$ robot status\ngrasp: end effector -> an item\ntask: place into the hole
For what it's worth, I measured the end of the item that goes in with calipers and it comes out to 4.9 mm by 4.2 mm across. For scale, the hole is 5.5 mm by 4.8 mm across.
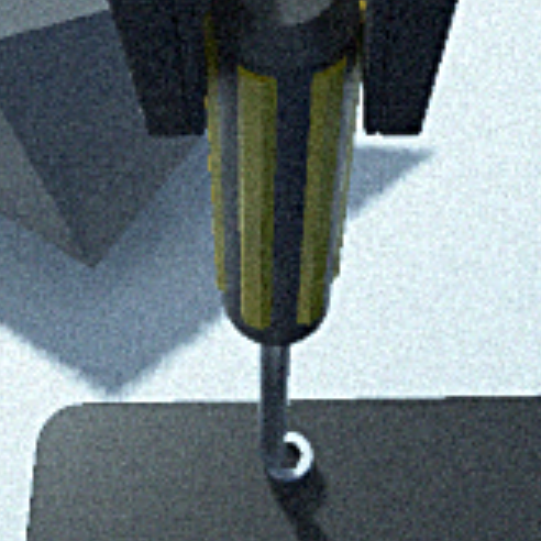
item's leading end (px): (271, 457)
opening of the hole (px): (288, 455)
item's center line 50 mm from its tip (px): (275, 348)
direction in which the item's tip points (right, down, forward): [-0.03, 0.60, 0.80]
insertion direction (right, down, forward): [0.00, 0.62, 0.78]
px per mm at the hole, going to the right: 5.4
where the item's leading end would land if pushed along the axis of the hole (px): (271, 458)
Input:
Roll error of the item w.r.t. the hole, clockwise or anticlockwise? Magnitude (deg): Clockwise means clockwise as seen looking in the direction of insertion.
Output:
Unclear from this view: somewhere between 11° clockwise and 19° anticlockwise. I'd look again from closer, or from another side.
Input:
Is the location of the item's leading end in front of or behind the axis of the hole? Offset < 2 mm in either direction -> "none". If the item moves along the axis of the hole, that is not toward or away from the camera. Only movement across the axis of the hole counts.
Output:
none
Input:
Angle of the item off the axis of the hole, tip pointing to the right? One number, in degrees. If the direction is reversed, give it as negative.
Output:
-1
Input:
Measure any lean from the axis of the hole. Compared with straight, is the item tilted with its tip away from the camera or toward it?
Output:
It's tilted with its tip away from the camera.
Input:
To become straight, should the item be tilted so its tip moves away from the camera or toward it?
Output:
It should be tilted so its tip moves toward the camera.
